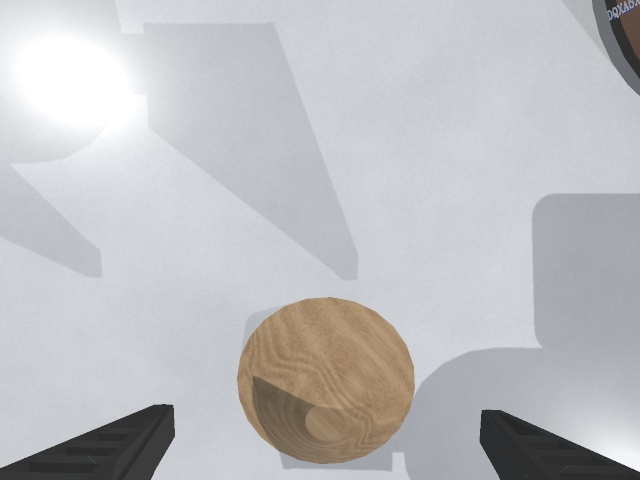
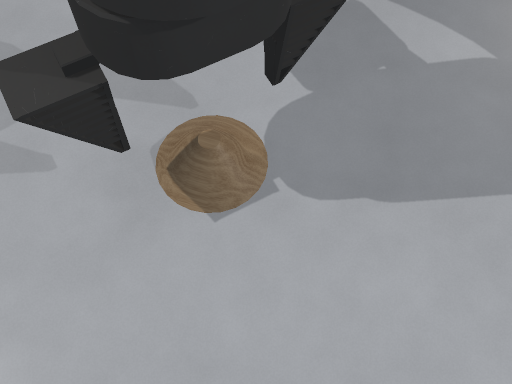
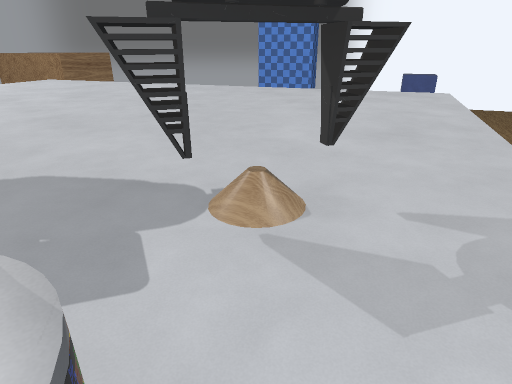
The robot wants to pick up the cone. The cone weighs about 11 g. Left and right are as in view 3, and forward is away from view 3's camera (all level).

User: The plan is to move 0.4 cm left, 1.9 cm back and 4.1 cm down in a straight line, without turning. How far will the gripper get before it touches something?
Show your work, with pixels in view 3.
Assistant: Path of the gripper's tip: (260, 149) to (252, 242)
Height above the table: 3.3 cm to -0.8 cm
After 3.7 cm, a finger hits the table at (182, 238).
Answer: About 3.7 cm
